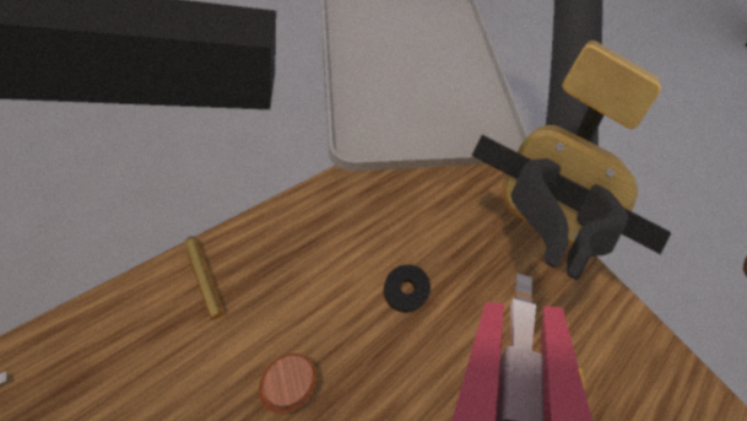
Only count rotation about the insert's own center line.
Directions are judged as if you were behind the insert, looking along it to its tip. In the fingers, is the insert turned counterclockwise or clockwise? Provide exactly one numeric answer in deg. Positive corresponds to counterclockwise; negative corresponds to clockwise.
-15.8
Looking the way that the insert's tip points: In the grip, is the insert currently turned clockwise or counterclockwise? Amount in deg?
Clockwise, 15.8°
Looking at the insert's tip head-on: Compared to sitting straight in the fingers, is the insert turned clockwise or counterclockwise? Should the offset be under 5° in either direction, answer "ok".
Counterclockwise
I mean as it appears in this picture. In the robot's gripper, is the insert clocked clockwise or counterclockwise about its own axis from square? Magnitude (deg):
Clockwise, 15.8°
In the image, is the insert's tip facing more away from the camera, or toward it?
Away
